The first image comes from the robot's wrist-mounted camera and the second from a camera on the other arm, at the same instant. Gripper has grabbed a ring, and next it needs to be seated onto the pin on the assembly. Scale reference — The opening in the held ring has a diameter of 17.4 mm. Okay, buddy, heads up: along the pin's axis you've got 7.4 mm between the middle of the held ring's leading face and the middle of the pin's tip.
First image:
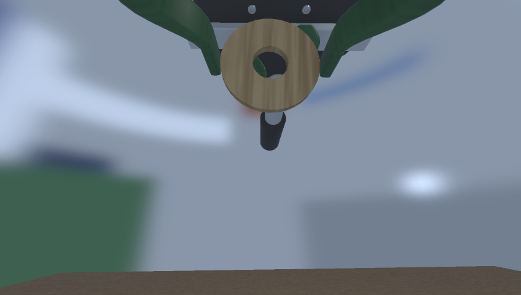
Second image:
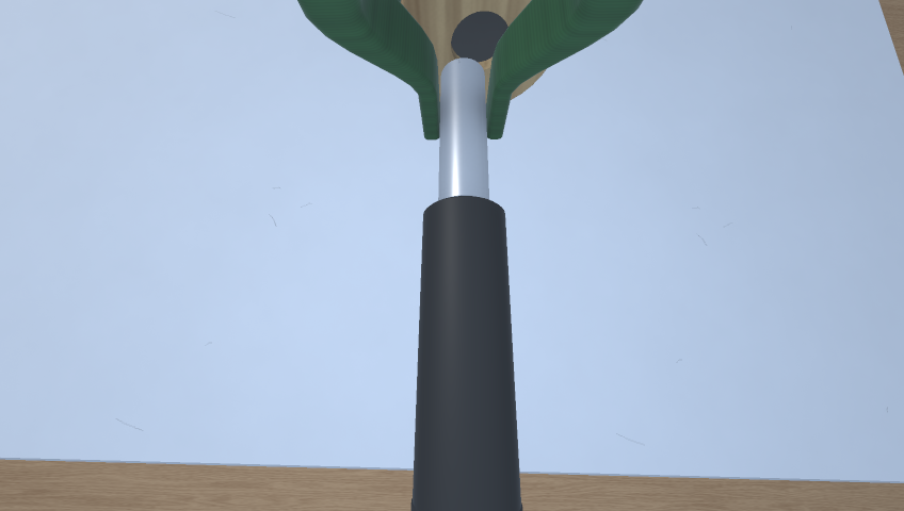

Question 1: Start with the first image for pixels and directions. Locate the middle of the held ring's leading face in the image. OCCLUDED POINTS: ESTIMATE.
(269, 67)

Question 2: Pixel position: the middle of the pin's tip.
(278, 81)

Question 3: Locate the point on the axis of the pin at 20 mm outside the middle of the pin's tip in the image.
(282, 54)

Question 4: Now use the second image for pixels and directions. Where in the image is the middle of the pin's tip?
(462, 72)

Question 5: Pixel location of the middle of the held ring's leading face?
(480, 43)

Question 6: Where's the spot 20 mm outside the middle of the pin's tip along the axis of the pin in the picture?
(462, 24)

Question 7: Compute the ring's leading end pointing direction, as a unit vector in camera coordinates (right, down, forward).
[0.05, 0.91, -0.42]

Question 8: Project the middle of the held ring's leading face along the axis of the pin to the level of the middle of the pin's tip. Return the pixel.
(480, 62)

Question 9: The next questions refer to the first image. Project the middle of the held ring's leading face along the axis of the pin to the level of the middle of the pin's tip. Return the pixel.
(269, 76)

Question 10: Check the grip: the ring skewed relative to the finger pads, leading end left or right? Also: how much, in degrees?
Can't tell exactly from this view: probably between 28 degrees left and 1 degree right. A closer look or another angle would help.

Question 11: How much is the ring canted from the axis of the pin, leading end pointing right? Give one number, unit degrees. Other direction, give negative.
-4

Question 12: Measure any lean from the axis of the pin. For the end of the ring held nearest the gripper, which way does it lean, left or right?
right

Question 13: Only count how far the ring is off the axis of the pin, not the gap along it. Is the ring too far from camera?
Yes

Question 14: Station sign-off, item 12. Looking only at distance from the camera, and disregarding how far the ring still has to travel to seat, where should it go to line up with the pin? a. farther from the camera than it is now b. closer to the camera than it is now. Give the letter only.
b

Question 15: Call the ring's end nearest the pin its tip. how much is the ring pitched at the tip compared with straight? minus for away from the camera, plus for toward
-5°

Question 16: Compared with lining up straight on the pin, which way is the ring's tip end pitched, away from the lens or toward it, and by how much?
Away from the lens, 5°

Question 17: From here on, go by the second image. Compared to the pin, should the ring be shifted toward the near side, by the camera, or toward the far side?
Toward the far side, 3.0 mm.

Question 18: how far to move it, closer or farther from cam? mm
farther, 3.0 mm

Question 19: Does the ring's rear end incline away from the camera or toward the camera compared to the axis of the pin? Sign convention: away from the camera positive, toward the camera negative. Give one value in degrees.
5
